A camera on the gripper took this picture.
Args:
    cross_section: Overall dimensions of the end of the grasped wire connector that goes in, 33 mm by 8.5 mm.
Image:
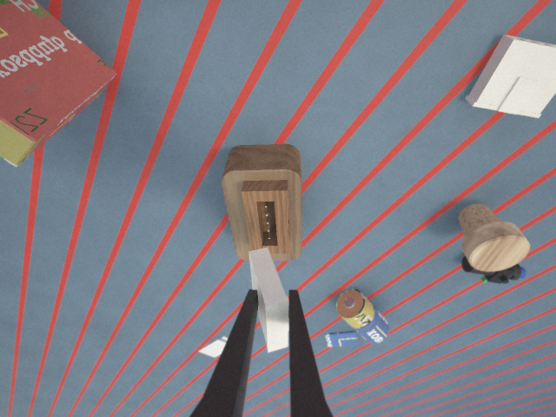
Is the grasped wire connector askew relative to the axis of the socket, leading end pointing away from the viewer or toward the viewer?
Away
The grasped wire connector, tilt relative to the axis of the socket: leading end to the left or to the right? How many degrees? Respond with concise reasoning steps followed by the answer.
Leading end at [259, 273]
20 mm back along its center line: [271, 308]
If it were straight, that would be at [256, 311]
The difference has a component of 14.6 px to the right
At about 2.35 px/mm, that's 14.6 / 2.35 = 6.2 mm
Its tail end leans asin(6.2 / 20) = 18° that way, so its leading end points to the left
So: Left, 18°
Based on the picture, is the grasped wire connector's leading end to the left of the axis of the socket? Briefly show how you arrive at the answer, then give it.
Leading end at [259, 273], socket at [267, 225]
Gap along the axis ≈ 31.4 mm
Pushed straight in, it lands at [263, 226]
Its miss has a component of 3.6 px to the left
Scale that way ≈ 1.83 px/mm
Offset = 3.6 / 1.83 = 2.0 mm
So: Yes
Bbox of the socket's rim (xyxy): [256, 201, 277, 246]
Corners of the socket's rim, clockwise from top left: [256, 201], [274, 201], [277, 245], [261, 246]
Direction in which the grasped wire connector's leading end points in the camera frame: [-0.29, -0.60, 0.75]
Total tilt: 19°
